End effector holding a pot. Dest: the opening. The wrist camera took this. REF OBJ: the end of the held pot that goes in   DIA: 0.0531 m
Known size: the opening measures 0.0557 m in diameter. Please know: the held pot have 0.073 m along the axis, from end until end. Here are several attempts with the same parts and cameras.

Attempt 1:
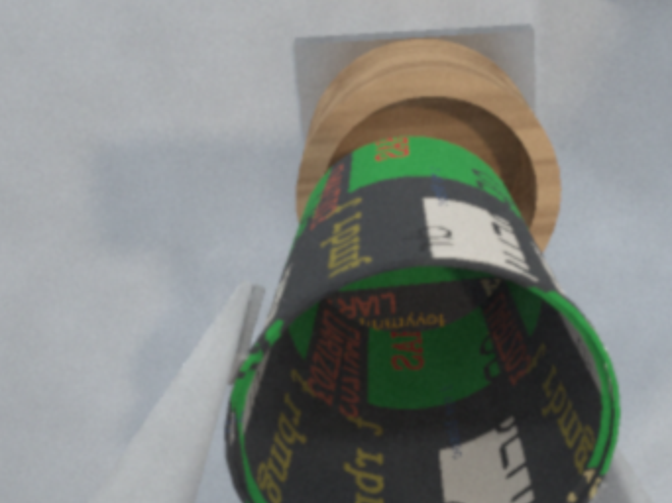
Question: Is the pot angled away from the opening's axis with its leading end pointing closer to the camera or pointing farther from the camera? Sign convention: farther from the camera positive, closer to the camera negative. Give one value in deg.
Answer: 0

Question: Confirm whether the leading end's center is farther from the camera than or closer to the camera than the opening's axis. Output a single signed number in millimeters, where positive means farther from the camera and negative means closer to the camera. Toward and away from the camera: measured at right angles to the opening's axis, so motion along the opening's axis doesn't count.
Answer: 5

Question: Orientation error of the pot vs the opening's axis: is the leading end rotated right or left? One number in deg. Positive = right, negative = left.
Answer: 0

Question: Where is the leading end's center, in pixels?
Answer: [410, 239]

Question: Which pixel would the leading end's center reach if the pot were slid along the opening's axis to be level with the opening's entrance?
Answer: [408, 219]

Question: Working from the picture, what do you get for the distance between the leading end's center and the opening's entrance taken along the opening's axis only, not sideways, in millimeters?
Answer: 12 mm

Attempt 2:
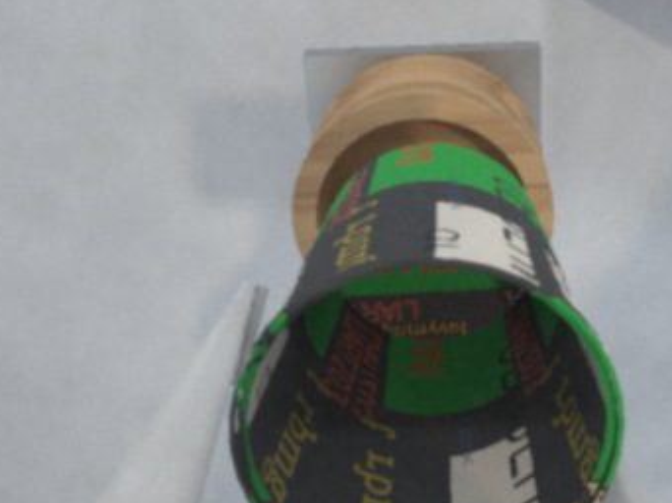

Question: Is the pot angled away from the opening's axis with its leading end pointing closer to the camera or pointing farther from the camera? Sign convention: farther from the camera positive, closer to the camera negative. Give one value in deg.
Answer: 3

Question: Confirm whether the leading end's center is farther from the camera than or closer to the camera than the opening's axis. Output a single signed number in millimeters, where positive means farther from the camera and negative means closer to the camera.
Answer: 1

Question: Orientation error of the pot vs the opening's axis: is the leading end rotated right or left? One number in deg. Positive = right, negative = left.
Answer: -1

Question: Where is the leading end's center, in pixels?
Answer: [433, 246]

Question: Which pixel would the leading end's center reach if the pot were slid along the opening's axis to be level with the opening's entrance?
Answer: [435, 222]

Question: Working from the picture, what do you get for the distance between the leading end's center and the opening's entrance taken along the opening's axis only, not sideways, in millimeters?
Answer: 13 mm

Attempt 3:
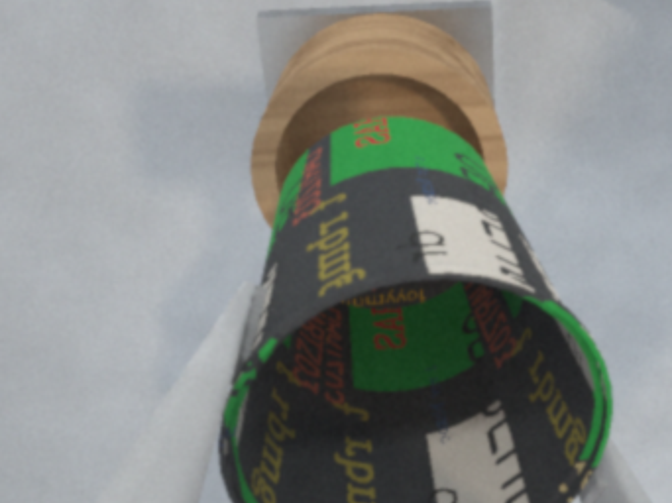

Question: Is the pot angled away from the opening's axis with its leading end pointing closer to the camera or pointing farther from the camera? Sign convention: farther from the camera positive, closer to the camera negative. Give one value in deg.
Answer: -2

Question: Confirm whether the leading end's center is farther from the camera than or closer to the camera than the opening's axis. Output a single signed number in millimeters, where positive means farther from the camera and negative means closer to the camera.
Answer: 1

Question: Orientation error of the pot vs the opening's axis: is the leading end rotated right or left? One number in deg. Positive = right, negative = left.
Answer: -5

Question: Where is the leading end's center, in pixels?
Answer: [389, 218]

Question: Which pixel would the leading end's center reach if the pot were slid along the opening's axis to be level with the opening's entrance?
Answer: [391, 177]

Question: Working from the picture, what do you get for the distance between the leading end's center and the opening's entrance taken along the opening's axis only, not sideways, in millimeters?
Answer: 24 mm

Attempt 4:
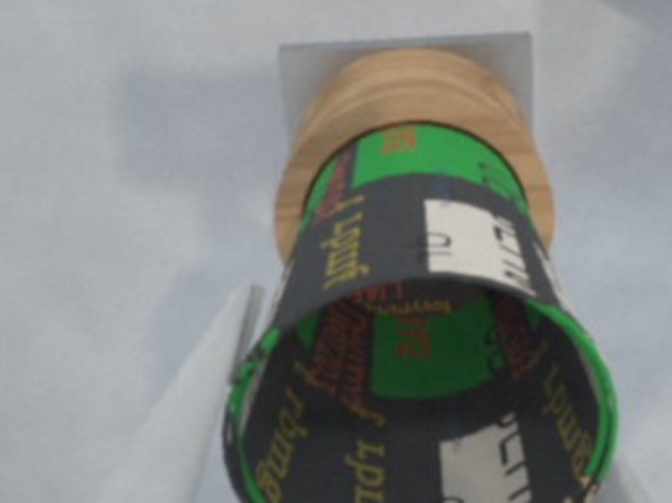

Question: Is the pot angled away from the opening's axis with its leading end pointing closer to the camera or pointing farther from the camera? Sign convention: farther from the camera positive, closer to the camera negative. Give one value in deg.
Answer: 0

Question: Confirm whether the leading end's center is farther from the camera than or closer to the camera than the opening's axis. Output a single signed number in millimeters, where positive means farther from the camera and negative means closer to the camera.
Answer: 0

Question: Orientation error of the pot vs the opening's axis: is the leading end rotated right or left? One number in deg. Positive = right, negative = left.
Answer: 0

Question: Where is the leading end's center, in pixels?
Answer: [416, 227]

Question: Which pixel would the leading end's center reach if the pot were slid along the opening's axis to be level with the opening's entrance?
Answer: [416, 226]

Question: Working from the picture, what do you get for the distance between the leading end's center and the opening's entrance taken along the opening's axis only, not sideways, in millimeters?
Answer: 0 mm

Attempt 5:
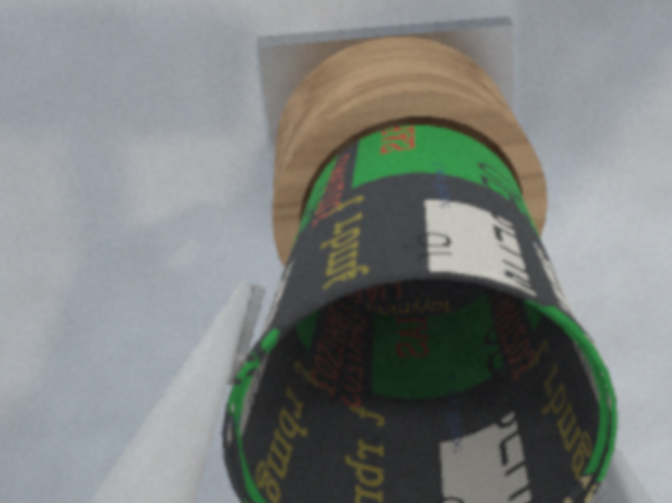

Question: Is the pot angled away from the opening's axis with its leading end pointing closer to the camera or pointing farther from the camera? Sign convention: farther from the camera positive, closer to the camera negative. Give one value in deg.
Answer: 5

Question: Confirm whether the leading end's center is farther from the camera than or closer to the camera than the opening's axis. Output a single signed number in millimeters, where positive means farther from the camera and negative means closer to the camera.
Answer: 0

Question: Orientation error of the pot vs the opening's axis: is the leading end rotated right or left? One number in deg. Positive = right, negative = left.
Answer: 6

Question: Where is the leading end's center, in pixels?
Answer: [416, 227]

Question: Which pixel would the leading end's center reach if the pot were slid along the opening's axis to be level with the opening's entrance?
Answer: [414, 219]

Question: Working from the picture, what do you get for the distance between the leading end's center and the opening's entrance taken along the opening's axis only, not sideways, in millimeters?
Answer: 4 mm

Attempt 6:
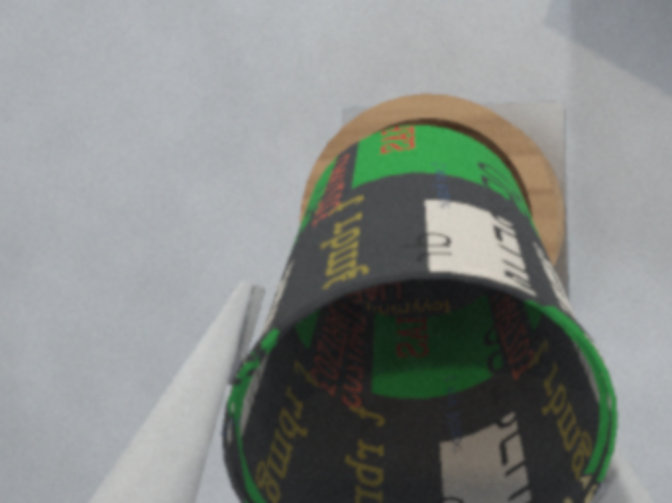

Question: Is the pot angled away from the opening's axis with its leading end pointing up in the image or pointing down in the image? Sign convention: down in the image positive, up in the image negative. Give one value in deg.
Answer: -25

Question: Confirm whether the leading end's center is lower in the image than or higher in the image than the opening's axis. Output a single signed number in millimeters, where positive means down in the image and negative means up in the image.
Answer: 0

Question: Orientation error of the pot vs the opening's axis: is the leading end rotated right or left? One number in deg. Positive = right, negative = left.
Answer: -13

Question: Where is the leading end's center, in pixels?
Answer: [416, 227]

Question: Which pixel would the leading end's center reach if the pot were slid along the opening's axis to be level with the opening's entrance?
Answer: [427, 224]

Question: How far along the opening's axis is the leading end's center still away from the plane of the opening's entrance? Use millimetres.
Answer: Hard to tell when looking along the axis: roughly 5 to 27 mm. A look from the side would help.

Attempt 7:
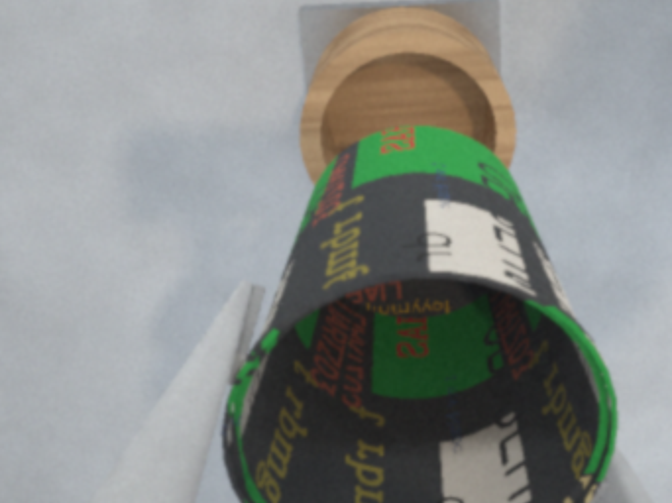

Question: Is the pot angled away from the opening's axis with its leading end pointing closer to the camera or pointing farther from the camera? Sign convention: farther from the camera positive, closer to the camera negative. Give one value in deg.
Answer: -2

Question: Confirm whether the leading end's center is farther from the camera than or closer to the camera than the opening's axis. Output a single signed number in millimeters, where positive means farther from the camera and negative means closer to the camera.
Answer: 0

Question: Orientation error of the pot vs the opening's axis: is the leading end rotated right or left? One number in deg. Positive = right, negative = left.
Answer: 1

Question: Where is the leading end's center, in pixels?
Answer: [416, 227]

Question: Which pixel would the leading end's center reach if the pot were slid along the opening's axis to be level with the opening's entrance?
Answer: [409, 137]

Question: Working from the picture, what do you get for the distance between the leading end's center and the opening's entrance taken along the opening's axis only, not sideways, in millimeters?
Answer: 64 mm

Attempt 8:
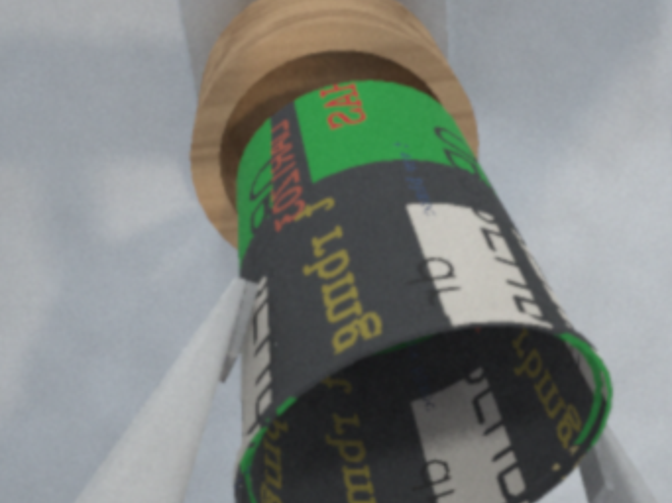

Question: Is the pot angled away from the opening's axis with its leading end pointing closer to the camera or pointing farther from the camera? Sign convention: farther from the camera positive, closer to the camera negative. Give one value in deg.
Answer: -13

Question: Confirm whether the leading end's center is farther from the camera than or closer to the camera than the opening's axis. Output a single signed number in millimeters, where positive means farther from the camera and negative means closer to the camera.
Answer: 1

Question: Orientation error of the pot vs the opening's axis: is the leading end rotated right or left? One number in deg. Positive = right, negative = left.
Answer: -2

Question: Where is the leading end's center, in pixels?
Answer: [356, 177]

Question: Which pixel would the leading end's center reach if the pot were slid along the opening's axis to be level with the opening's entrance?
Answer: [352, 161]

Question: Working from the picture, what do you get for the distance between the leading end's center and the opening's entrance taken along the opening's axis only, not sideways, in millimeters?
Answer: 9 mm
